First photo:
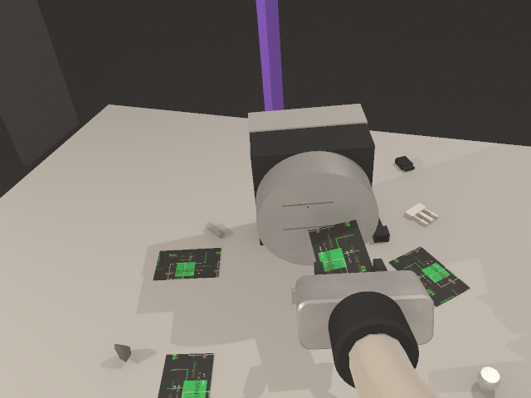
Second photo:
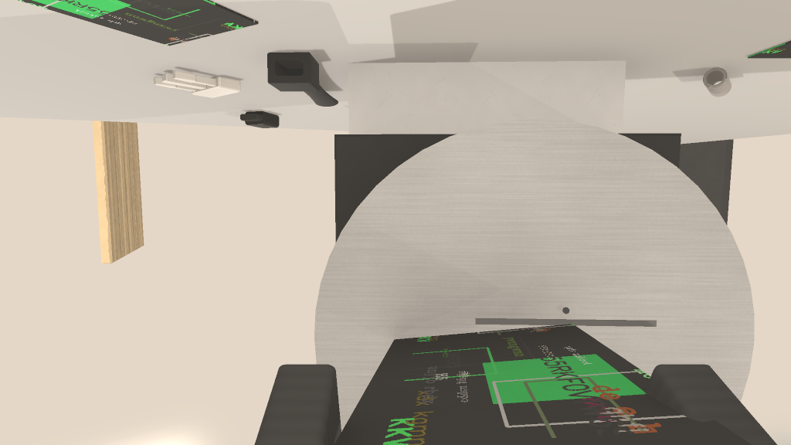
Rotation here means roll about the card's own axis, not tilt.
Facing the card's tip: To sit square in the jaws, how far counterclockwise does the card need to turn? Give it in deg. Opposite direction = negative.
+7
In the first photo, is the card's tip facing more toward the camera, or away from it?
away
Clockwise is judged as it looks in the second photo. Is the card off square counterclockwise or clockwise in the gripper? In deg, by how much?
counterclockwise, 7°
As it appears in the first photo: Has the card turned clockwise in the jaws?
no
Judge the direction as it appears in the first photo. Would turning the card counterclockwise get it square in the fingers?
no
